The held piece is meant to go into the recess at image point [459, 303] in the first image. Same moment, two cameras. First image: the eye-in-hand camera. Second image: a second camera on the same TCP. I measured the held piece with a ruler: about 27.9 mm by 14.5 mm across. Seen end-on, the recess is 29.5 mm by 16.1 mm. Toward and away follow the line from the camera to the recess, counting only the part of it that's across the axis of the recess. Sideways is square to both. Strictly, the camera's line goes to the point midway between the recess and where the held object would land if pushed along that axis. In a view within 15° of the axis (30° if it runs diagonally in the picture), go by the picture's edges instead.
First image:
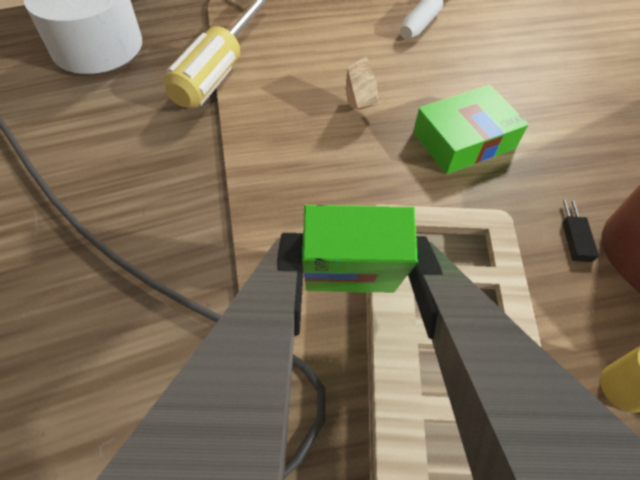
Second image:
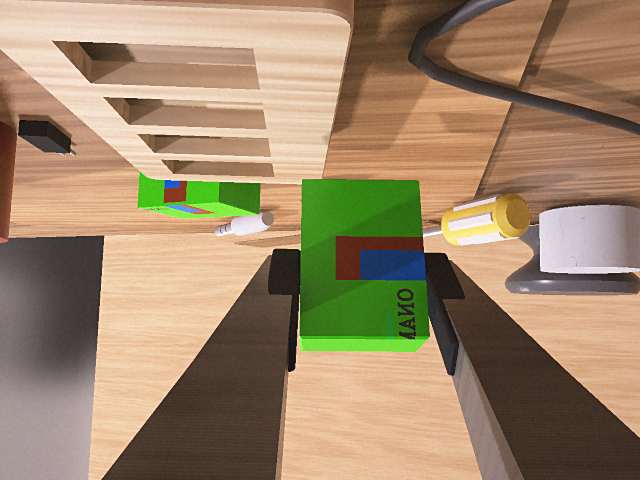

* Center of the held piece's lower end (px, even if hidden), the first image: (349, 270)
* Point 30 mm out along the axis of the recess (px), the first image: (487, 257)
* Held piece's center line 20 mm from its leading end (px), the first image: (354, 253)
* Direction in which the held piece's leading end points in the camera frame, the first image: [0.00, 0.32, 0.95]
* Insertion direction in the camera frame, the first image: [-0.02, 0.56, 0.83]
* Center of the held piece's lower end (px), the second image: (357, 192)
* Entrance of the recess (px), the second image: (208, 146)
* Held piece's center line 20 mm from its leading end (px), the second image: (359, 267)
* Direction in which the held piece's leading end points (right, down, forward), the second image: [0.00, -0.93, 0.37]
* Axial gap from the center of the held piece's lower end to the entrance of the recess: 8.9 mm
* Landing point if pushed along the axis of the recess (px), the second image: (358, 157)
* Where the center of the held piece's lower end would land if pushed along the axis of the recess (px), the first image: (347, 282)
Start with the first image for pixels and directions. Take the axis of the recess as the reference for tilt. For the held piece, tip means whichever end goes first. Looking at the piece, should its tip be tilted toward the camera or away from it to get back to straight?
toward
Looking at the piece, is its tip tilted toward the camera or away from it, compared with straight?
away
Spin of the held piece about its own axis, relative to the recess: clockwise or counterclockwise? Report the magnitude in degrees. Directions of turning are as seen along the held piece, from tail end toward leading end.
1 degree counterclockwise
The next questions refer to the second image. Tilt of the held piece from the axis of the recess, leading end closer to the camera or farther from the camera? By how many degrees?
15 degrees farther
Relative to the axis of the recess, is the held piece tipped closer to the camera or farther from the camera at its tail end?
Closer
